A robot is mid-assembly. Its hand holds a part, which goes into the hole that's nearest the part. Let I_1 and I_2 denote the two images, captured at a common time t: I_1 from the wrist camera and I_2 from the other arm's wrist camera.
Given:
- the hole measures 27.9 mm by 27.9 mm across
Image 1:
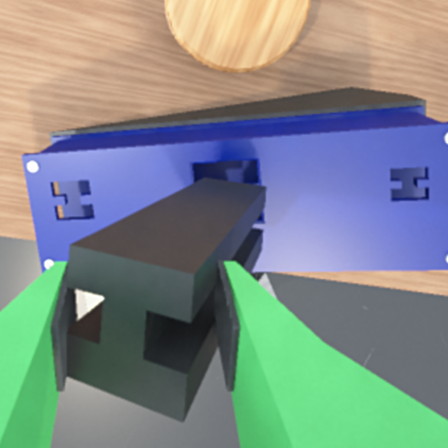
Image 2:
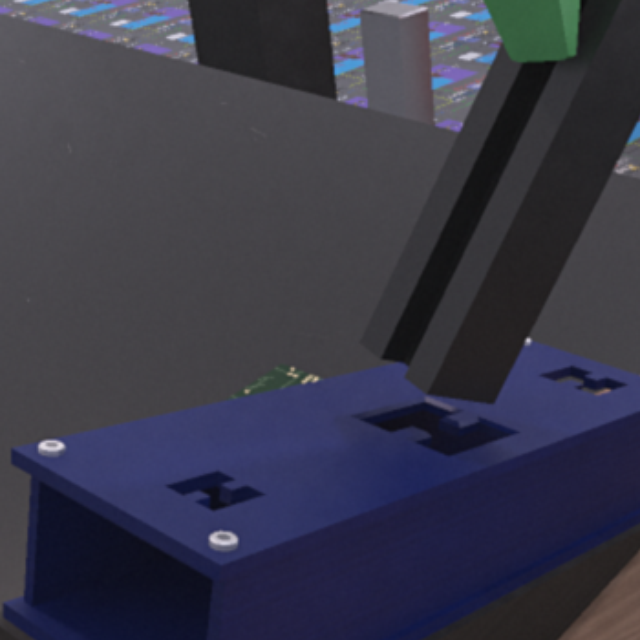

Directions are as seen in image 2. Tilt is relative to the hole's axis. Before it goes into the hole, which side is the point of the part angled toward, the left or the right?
It's angled toward the left.
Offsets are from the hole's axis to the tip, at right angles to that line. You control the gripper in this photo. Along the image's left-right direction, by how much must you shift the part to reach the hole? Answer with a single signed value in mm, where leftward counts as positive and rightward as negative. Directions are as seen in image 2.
-4.1 mm
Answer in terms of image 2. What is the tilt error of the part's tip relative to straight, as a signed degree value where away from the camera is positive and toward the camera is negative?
-2°
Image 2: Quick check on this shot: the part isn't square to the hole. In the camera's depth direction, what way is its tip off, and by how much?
Toward the camera, 2°
